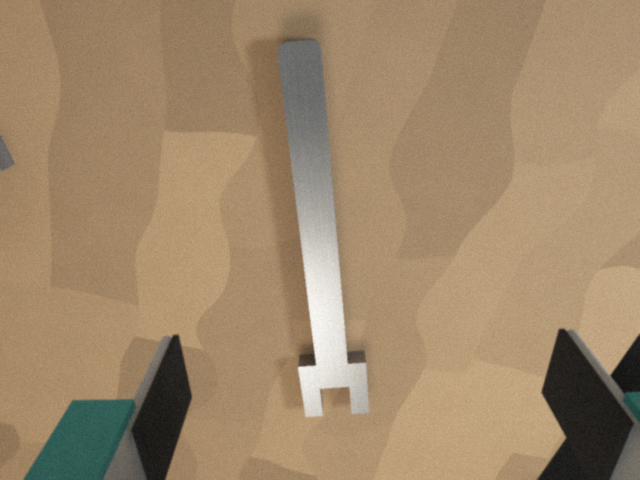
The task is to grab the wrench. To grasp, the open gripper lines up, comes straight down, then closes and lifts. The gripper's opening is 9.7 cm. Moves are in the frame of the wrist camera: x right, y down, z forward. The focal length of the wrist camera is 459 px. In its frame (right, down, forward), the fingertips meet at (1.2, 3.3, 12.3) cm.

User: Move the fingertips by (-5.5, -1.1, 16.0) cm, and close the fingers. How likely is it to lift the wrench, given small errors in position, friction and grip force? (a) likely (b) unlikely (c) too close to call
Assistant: b
